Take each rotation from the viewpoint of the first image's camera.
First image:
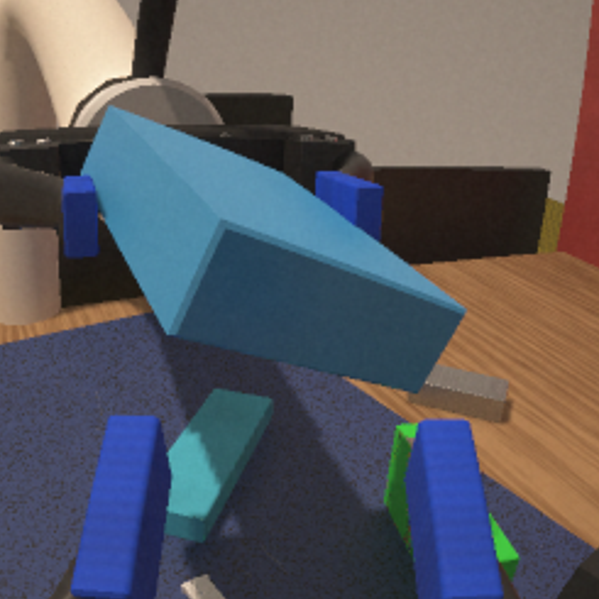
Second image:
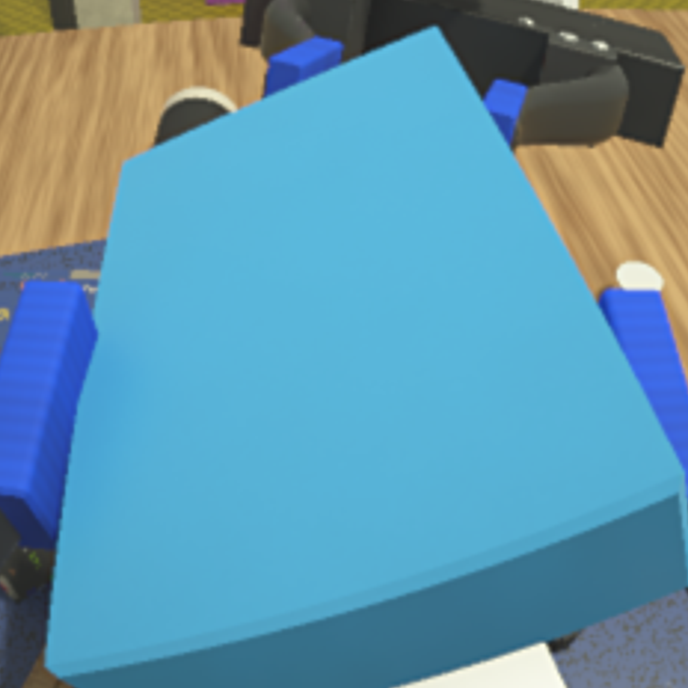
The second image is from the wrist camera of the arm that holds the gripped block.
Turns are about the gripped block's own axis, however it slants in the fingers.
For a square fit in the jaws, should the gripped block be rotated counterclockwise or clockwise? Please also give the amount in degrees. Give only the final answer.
counterclockwise, 23°
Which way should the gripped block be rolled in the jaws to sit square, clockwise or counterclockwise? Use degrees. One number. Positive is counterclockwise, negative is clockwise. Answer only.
23
